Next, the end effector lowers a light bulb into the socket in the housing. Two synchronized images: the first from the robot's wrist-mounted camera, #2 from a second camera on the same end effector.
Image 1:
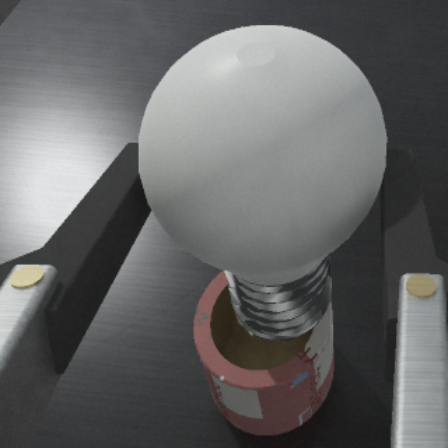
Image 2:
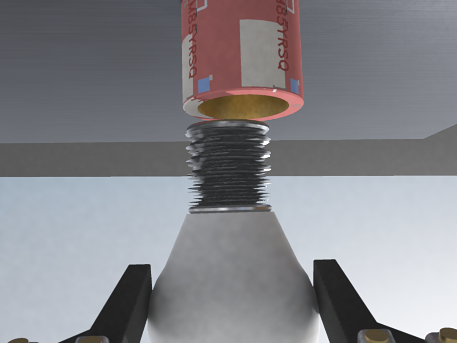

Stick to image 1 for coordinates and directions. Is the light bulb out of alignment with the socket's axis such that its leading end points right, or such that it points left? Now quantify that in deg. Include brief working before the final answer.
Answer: Leading end at (282, 295)
50 mm back along its center line: (268, 166)
If it were straight, that would be at (266, 178)
The difference has a component of 3.7 px right
At about 4.84 px/mm, that's 3.7 / 4.84 = 0.8 mm
Its tail end leans asin(0.8 / 50) = 1° that way, so its leading end points left
Final answer: 1 degree left
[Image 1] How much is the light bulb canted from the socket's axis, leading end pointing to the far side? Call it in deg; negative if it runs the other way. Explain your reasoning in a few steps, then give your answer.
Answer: If it were straight, the light bulb would be seen about 27° from end-on
It's seen about 31° from end-on
Its tail end leans 31 - 27 = 4° to the far side, so its leading end points to the near side
Final answer: -4
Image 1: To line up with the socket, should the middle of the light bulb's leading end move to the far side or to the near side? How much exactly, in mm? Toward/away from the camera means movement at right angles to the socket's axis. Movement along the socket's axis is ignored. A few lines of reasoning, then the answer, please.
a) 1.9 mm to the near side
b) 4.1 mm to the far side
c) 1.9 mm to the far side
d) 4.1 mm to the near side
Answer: Image 1: leading end at (282, 295), socket at (263, 315)
Image 2: leading end at (227, 126), socket at (243, 108)
Let g be the gap along the axis, d the offset away from image 1's camera, and s the offset to the right in image 1
s ≈ 5.4 mm
In image 1 it looks 3.6 mm out along the axis: 0.44 g + 0.9 d - 0.03 s = 3.6
In image 2 it looks 5.3 mm out along the axis: 0.96 g + 0.26 d + 0.06 s = 5.3
Solving: g = 4.7 mm, d = 1.9 mm
Final answer: a
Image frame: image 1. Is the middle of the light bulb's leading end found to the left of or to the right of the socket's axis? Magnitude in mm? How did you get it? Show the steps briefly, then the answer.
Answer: Leading end at (282, 295), socket at (263, 315)
Gap along the axis ≈ 4.6 mm
Pushed straight in, it lands at (283, 303)
Its miss has a component of 21.3 px right
Scale that way ≈ 3.92 px/mm
Offset = 21.3 / 3.92 = 5.4 mm
Final answer: 5.4 mm right
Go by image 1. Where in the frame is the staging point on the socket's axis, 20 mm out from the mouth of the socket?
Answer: (256, 276)
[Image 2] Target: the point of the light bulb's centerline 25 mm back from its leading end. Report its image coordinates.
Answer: (230, 209)
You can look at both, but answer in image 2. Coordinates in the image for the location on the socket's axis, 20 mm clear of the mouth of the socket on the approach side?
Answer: (245, 174)
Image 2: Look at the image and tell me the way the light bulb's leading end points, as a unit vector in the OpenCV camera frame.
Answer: [-0.03, -1.00, 0.08]
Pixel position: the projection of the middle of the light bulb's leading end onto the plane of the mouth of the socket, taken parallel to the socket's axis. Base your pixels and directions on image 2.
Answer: (227, 111)
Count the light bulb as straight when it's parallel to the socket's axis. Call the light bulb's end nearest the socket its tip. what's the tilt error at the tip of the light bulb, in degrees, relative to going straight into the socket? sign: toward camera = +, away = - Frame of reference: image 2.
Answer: +3°
